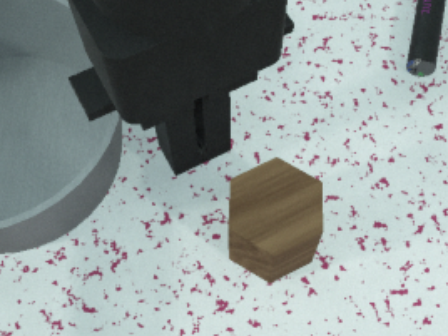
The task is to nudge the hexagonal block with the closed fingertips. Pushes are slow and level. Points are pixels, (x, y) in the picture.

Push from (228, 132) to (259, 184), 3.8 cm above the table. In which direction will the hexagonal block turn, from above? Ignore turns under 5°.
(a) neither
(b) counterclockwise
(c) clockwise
a
